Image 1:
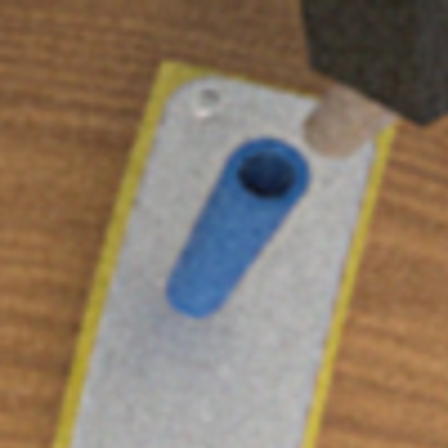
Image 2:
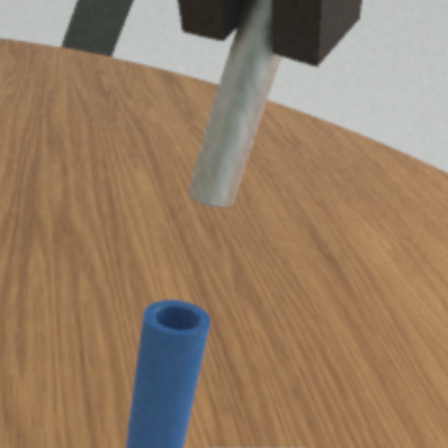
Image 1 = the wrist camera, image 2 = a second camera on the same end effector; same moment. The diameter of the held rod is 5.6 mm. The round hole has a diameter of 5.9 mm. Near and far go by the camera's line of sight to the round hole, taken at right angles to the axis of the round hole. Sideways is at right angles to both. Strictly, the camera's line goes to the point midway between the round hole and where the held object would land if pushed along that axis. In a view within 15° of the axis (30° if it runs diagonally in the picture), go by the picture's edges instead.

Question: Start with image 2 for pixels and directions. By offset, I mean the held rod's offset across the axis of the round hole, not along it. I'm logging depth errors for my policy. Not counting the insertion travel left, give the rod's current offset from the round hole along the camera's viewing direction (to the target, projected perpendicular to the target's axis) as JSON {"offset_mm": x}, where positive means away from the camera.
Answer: {"offset_mm": 2.8}

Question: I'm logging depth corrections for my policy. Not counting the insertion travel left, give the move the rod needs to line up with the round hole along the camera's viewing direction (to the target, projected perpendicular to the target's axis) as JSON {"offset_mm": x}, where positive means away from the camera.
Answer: {"offset_mm": -2.8}

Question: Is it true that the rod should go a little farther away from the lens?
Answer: No

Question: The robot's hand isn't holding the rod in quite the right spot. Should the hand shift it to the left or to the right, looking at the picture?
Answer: It should shift it to the left.

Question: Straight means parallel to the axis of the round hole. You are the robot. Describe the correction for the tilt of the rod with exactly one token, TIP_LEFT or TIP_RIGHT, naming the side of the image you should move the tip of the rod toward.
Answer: TIP_RIGHT

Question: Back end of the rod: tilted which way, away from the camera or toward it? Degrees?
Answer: Away from the camera, 4°
